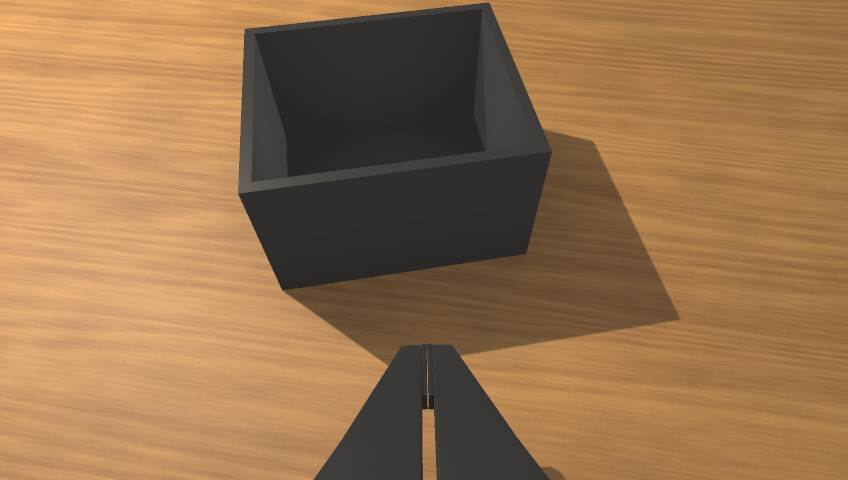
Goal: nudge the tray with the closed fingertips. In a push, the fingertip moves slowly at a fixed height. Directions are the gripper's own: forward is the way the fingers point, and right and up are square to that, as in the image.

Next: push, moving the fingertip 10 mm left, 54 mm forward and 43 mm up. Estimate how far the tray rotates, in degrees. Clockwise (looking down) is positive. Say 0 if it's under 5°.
0

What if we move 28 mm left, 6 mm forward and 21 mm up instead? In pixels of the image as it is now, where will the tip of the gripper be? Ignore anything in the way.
(328, 278)

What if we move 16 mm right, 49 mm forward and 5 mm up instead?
(468, 275)

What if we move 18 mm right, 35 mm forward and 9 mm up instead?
(478, 277)

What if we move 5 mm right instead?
(444, 350)
